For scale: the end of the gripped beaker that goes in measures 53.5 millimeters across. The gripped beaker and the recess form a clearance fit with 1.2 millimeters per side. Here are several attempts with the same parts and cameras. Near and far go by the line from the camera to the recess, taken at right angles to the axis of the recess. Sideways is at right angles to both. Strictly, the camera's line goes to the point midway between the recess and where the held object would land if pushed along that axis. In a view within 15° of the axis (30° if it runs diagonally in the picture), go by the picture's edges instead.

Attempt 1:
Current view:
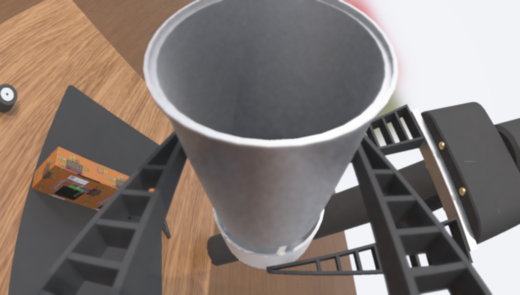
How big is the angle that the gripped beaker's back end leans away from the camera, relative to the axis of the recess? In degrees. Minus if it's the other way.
0
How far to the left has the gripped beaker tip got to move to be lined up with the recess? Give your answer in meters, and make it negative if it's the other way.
-0.0001

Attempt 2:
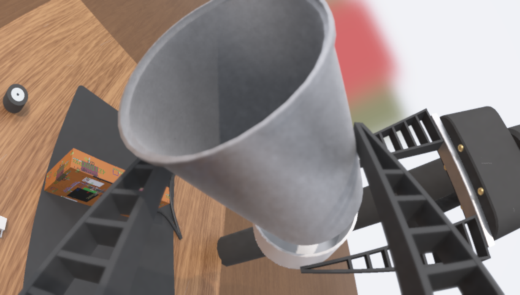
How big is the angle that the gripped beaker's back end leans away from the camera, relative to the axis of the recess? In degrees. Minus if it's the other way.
-9
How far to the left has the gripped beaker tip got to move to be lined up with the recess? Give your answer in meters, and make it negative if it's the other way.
-0.0003

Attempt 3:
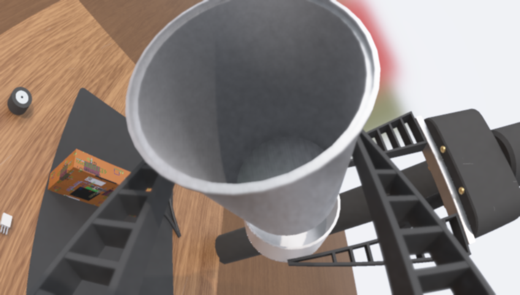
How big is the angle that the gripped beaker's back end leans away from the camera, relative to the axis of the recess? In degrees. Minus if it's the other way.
-10
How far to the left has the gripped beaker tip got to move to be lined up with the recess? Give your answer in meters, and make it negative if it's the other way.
-0.0041

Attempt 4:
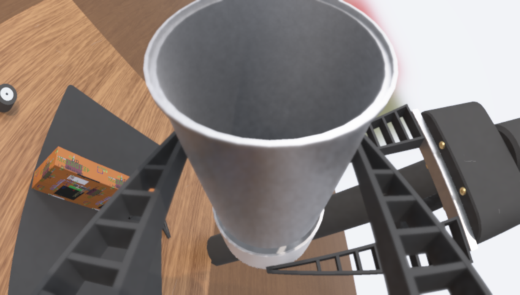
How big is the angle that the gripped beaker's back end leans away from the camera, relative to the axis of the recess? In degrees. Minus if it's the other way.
0
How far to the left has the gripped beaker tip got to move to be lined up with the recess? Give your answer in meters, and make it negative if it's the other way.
0.0000

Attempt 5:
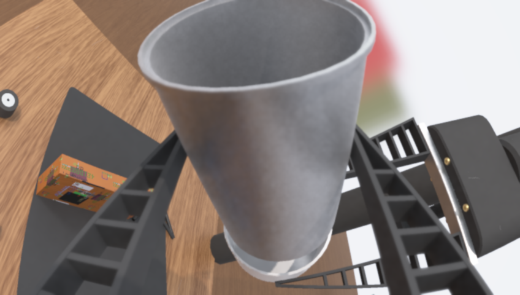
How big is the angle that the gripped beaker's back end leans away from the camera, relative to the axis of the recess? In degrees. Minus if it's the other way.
+10

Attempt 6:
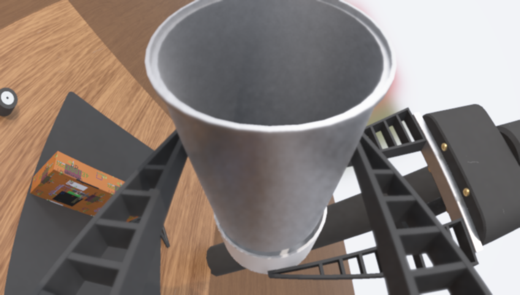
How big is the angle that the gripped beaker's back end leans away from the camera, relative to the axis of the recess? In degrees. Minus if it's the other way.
0
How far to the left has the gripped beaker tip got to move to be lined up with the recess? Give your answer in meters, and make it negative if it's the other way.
-0.0009

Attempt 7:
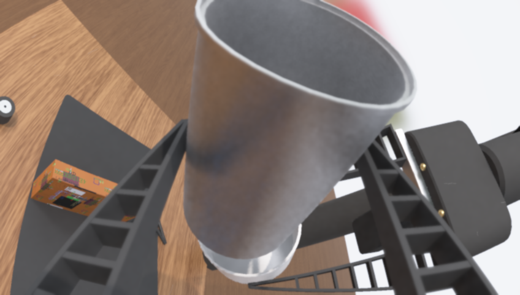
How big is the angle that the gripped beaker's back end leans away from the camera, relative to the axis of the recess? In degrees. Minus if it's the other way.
+5
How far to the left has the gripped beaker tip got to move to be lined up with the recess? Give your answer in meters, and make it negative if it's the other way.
-0.0025

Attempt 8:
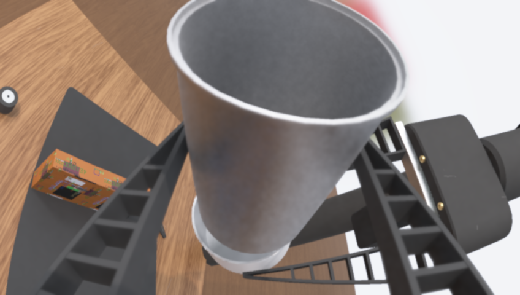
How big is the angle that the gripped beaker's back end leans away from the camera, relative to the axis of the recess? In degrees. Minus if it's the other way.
+3
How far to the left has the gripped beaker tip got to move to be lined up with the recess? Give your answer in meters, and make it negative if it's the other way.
+0.0058
